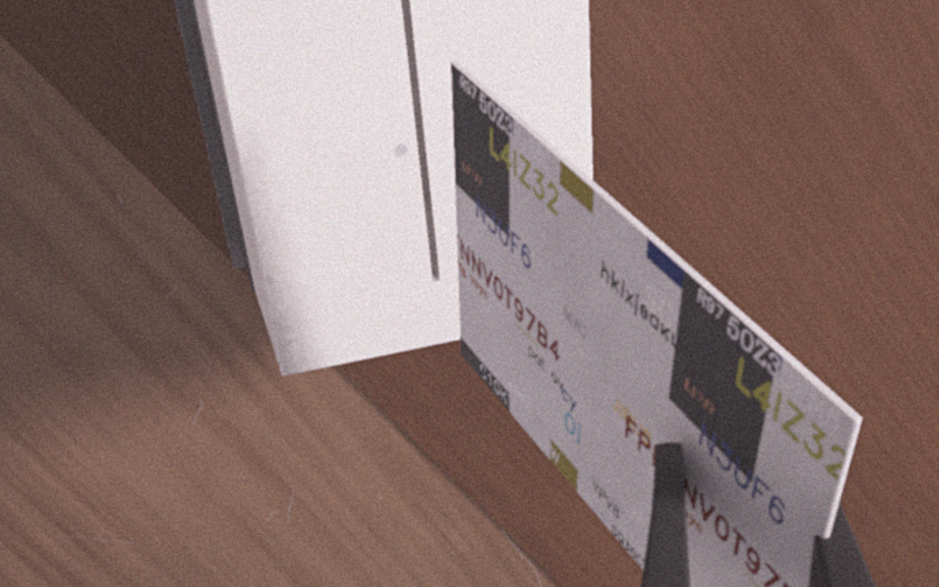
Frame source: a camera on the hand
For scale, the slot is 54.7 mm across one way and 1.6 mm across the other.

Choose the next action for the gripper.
Tilt the grasped card's rear end 12 degrees left and 9 degrees toward the top of the picture, pivoting on its tip. Move the grasped card 2.5 mm right. Then push it straight in.
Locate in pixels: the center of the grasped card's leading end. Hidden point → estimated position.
(458, 220)
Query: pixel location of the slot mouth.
(421, 146)
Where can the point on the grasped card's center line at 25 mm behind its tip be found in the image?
(539, 306)
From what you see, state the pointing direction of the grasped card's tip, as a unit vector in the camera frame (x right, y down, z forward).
[-0.56, -0.59, 0.58]
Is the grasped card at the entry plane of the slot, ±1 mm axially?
no
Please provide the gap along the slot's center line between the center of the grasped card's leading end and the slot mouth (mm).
32.8
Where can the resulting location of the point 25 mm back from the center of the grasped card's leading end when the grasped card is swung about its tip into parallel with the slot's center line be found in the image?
(506, 291)
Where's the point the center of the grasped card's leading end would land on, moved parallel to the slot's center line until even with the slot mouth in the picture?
(408, 147)
